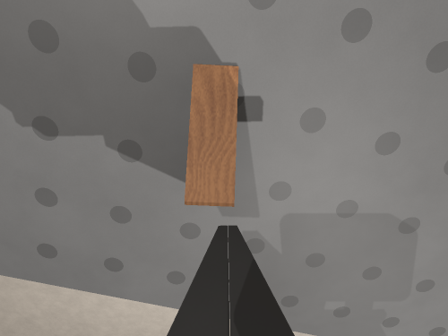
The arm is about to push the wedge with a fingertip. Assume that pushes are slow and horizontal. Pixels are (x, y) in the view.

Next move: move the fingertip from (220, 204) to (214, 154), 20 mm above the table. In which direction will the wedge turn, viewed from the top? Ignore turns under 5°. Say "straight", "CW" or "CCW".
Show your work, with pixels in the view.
In the view, it goes mostly up.
The center of mass is at (213, 143).
The push's line passes through the center of mass.
Pushing up, through the center of mass, slides it with almost no turn.
Answer: straight
